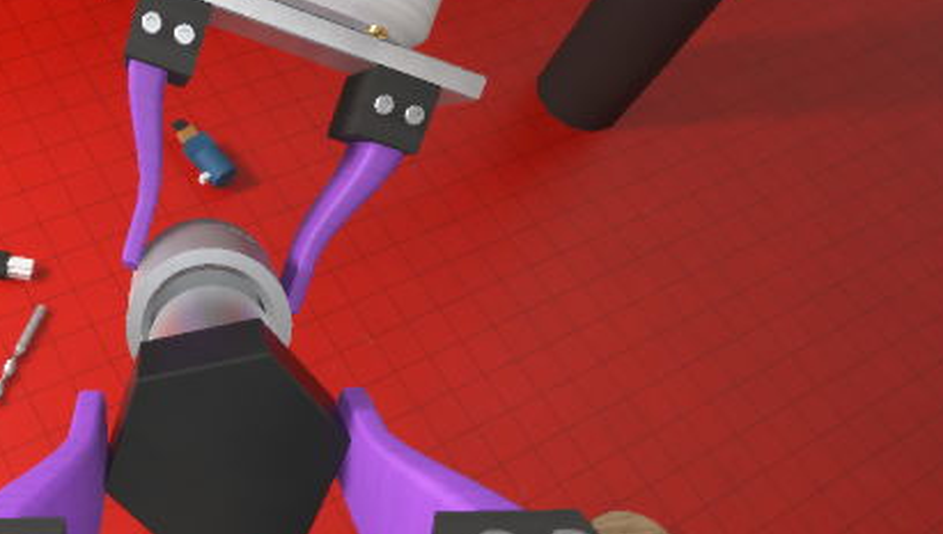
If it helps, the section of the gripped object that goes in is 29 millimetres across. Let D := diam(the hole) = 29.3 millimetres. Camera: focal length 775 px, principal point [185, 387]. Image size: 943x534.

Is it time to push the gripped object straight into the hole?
Yes. It's lined up and straight, so slide it straight in.
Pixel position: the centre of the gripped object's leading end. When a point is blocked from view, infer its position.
[210, 342]
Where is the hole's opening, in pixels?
[209, 329]
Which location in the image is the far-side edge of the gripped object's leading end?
[217, 389]
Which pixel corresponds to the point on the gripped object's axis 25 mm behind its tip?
[215, 386]
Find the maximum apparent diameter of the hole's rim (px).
119
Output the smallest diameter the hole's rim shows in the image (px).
111
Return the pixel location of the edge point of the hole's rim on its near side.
[201, 272]
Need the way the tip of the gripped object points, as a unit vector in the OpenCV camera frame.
[-0.02, -0.42, 0.91]
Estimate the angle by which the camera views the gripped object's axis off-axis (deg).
21.5
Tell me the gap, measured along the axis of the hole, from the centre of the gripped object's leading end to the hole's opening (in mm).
8.4
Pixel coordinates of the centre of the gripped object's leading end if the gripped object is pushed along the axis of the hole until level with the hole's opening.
[208, 329]
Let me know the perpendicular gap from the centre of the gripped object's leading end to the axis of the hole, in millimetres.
0.1
